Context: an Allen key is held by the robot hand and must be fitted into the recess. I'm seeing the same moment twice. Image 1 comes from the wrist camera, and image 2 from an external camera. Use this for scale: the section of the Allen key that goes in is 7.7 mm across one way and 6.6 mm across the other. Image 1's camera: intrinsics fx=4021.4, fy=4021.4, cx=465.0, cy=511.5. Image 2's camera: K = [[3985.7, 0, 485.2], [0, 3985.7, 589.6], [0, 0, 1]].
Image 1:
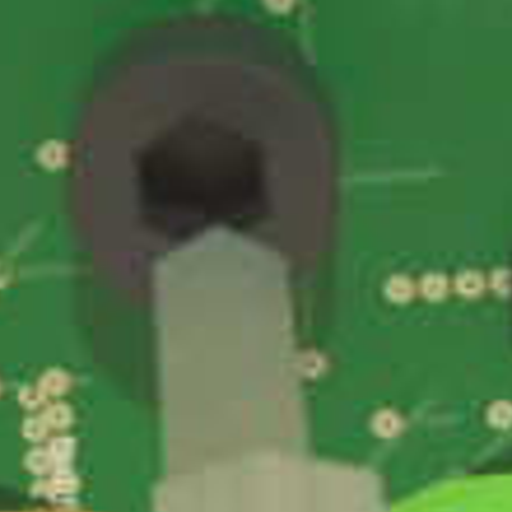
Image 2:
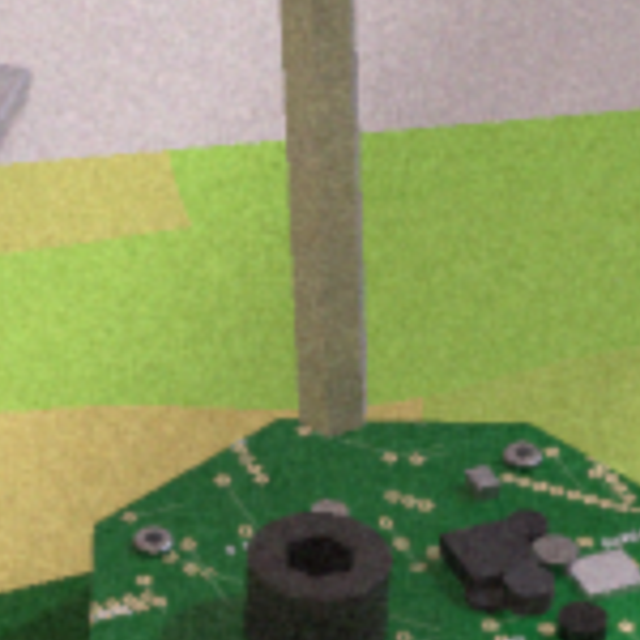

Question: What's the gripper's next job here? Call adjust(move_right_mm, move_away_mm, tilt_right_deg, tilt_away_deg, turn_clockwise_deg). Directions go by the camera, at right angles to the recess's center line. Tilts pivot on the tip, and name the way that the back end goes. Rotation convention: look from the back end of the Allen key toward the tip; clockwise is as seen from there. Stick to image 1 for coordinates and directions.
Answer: adjust(-1.5, 0.3, -4, -5, -2)
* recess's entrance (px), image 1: (201, 191)
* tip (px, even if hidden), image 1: (220, 291)
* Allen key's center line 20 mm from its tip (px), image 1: (235, 460)
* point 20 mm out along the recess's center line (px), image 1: (190, 301)
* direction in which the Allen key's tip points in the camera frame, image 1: [-0.09, -0.44, 0.89]
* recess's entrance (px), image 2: (319, 552)
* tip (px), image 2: (333, 416)
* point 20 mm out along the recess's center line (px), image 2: (327, 398)
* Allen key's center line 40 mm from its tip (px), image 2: (321, 98)
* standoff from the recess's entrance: 19 mm
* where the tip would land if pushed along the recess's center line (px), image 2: (325, 561)
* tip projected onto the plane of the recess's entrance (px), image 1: (228, 188)
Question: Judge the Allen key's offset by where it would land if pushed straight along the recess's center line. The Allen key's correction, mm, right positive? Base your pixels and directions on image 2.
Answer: -1 mm
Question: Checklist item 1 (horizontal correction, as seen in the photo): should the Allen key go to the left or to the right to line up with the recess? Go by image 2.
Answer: Left
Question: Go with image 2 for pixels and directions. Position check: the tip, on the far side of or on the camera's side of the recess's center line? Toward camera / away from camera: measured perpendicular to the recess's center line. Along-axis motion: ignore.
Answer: camera's side
